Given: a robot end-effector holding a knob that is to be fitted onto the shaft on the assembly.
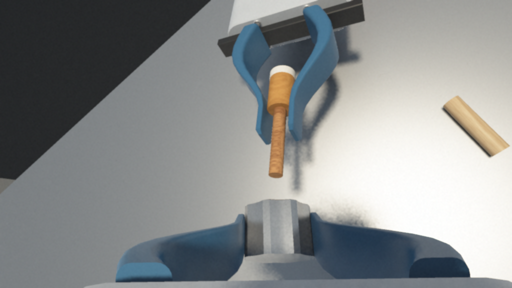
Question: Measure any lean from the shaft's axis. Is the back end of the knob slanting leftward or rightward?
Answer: It slants rightward.
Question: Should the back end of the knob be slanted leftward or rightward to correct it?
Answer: It should be slanted leftward.
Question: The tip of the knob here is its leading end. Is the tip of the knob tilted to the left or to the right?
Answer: The tip is tilted to the left.
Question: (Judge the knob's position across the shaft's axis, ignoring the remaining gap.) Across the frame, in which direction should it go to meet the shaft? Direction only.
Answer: left
